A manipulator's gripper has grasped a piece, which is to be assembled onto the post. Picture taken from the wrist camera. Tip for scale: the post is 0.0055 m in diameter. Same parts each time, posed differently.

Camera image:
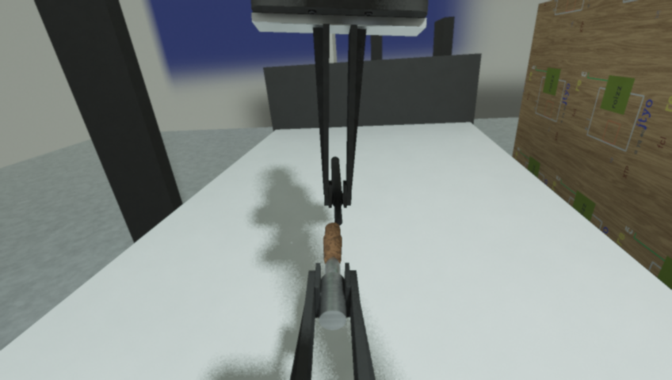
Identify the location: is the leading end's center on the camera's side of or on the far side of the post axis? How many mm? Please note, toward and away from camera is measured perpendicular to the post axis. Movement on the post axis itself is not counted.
2 mm to the far side
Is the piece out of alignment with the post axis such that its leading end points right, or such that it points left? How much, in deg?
1° right
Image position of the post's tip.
(338, 222)

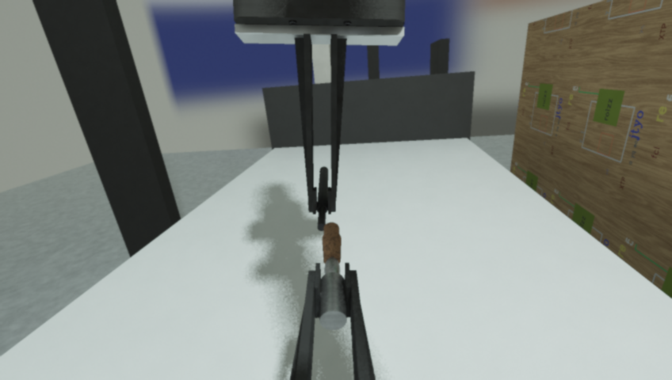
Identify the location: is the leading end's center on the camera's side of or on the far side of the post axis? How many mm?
1 mm to the camera's side
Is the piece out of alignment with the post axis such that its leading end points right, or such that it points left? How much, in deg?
0°
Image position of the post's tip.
(321, 227)

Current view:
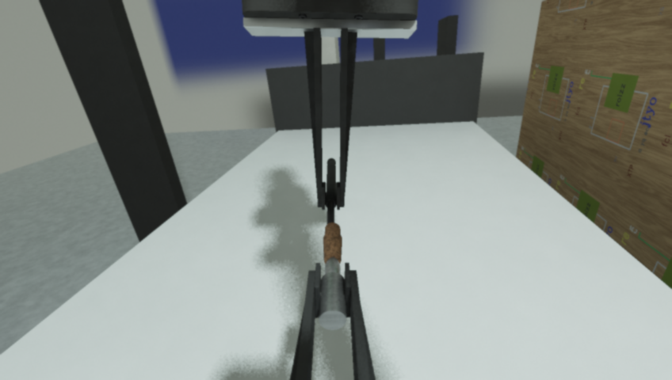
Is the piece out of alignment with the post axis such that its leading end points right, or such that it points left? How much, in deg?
0°
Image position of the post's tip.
(330, 224)

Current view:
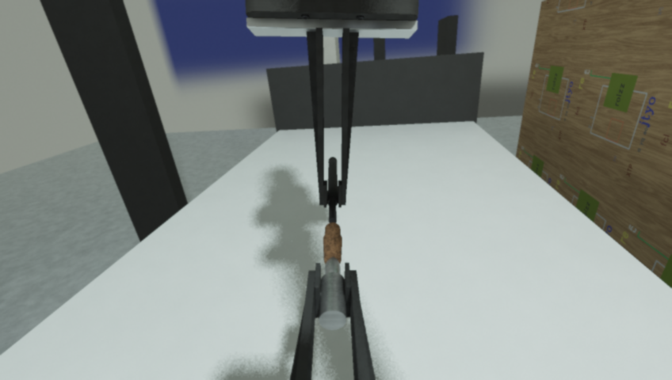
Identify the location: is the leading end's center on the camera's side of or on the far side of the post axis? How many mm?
0 mm
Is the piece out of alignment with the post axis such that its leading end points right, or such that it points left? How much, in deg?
0°
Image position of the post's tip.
(332, 221)

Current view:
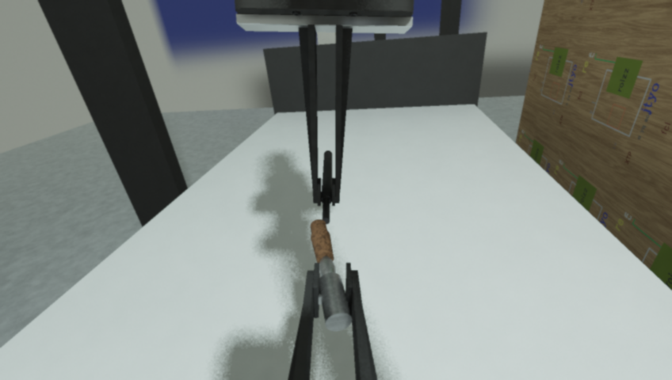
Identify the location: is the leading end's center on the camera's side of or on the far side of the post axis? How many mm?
5 mm to the camera's side
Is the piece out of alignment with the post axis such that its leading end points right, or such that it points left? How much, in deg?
9° left
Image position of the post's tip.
(325, 221)

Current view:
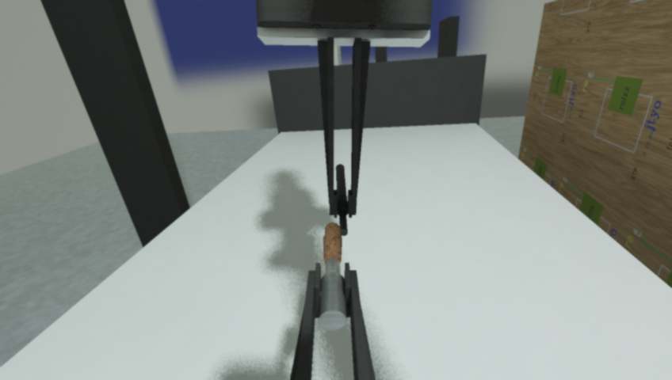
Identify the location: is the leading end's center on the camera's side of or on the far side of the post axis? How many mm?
6 mm to the camera's side
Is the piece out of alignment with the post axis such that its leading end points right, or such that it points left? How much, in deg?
0°
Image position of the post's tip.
(343, 232)
